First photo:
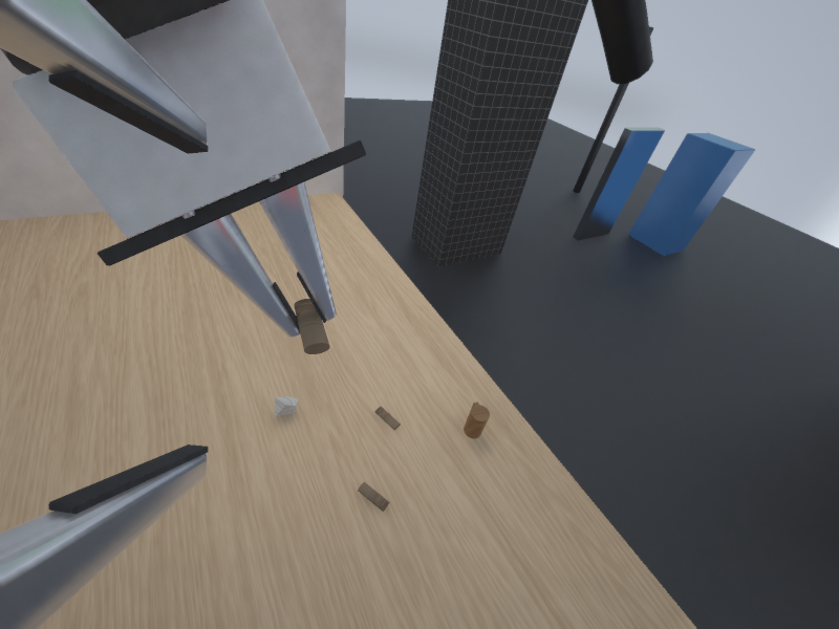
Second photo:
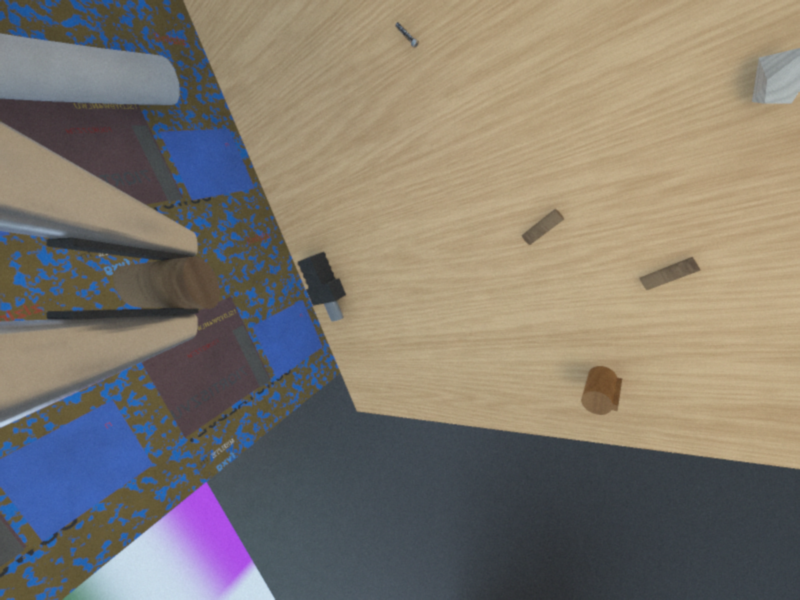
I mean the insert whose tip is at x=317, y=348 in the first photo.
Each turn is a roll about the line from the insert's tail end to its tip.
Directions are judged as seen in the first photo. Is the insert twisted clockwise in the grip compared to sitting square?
Yes

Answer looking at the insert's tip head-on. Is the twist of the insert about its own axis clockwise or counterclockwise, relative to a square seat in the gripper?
Clockwise
